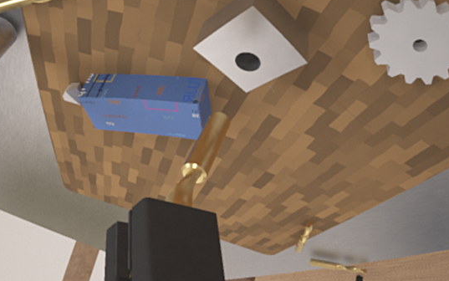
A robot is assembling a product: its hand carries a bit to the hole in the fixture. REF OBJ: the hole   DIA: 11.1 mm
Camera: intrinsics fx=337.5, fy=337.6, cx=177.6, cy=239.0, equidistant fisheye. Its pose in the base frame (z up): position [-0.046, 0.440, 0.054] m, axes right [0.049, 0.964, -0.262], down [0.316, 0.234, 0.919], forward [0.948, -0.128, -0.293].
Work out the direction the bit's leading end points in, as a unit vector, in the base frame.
[0.27, 0.09, -0.96]

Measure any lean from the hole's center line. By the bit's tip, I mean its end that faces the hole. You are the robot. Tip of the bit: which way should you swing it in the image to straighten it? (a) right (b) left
b

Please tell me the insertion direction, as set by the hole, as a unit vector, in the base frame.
[0.00, 0.00, -1.00]

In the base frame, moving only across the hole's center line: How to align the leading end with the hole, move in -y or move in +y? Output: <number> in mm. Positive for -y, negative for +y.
-5.6

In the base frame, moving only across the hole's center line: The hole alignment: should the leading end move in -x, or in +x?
-x

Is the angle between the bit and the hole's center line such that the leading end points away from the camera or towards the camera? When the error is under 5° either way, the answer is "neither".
Away

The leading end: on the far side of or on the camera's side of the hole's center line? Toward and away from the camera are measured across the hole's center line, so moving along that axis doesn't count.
Far side
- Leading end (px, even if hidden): (220,120)
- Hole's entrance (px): (247,62)
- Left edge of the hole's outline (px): (235,58)
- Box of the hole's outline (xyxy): [235, 52, 260, 71]
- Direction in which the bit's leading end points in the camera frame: [0.35, -0.77, 0.53]
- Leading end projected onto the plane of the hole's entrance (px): (233,68)
